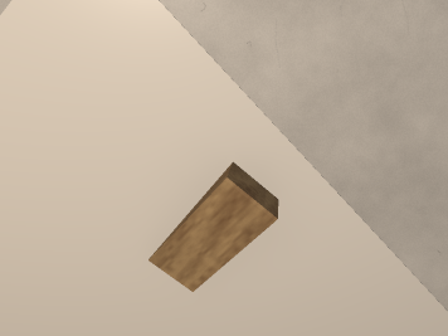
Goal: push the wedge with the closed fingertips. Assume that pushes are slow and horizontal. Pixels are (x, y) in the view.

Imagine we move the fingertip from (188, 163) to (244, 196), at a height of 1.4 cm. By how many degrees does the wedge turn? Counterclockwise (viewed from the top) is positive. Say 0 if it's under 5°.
-33

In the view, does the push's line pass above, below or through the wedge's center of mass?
Above it

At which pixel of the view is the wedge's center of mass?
(221, 223)
